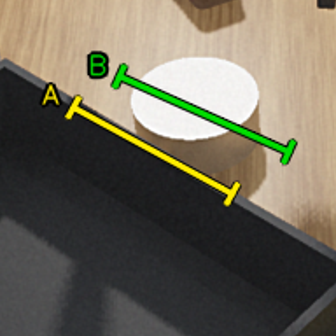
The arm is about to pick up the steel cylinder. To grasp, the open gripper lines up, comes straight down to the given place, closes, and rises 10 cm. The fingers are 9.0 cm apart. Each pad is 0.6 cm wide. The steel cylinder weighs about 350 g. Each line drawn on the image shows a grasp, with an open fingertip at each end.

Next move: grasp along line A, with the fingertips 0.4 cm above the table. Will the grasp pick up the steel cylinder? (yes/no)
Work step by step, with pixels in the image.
Open fingertips: (73, 107) and (232, 193)
Way in: clear.
The fingers overlap it by 1.6 cm from their tips.
They only catch its edge, so the first finger pushes it aside.
Answer: no
